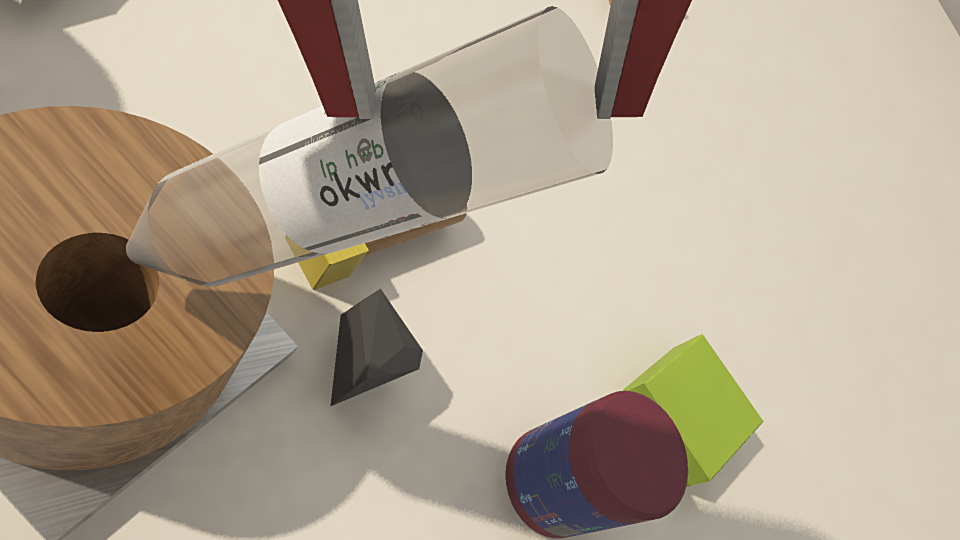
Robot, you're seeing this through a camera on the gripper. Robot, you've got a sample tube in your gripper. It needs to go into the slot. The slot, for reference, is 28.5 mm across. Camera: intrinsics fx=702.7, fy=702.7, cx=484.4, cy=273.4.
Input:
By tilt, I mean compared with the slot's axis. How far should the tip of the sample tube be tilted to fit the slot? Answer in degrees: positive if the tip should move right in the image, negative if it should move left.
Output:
+29°
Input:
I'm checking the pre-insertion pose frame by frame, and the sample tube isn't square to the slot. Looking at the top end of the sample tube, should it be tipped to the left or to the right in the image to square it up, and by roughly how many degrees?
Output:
To the left, about 29°
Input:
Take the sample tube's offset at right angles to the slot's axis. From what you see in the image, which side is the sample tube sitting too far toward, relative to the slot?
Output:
The right
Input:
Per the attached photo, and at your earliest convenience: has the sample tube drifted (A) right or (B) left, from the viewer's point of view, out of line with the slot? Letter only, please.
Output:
A
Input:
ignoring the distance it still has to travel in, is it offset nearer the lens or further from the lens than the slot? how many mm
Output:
further from the lens, 1.8 mm
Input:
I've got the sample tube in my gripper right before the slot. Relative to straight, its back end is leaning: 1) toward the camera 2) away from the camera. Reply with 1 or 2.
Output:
1
